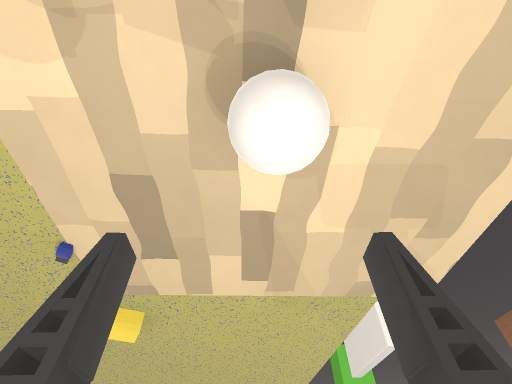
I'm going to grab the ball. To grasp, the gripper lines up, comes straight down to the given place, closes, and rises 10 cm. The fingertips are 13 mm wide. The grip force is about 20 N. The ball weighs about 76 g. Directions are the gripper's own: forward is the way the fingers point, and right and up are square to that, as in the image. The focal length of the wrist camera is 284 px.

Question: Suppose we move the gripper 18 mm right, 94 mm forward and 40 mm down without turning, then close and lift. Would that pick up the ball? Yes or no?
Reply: No
